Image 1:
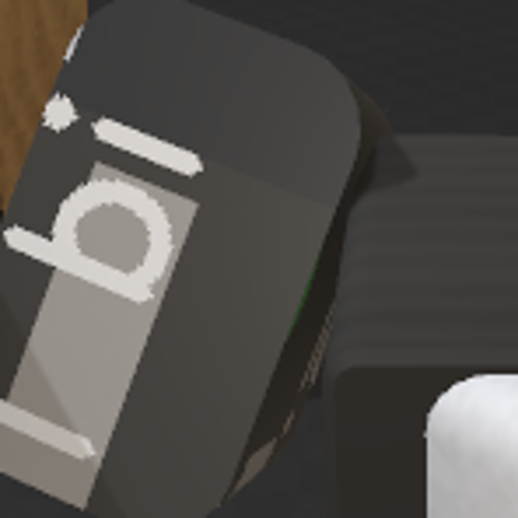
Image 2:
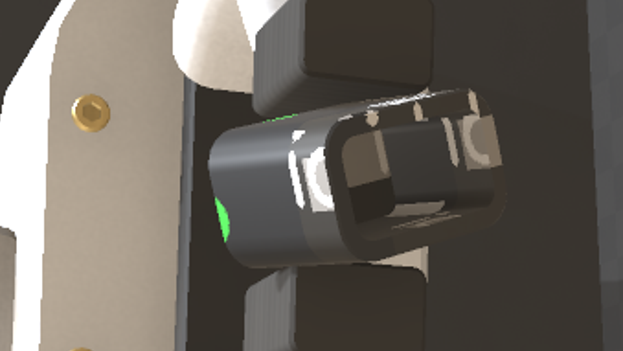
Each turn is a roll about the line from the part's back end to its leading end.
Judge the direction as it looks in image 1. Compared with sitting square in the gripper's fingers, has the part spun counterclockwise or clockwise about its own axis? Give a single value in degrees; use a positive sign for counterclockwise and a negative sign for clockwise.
-20.7
